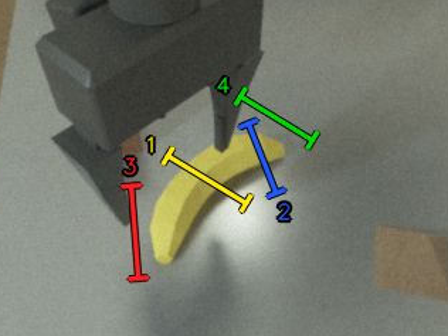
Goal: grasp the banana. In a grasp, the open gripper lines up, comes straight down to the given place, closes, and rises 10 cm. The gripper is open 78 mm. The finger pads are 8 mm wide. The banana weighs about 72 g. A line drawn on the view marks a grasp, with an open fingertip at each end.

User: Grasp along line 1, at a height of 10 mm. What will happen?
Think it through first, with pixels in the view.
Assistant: Open fingertips: [167, 155] and [246, 203]
Way in: clear.
The fingers overlap it by 18 mm from their tips.
Width at the pads: 32 mm
Once gripped, the pads press on it about 5° from head-on.
Weight: about 72 g
Center of mass: [208, 179], 6 mm horizontally from the middle of where it's gripped
The pads can hold that.
Answer: It's held firmly, and lifts cleanly.
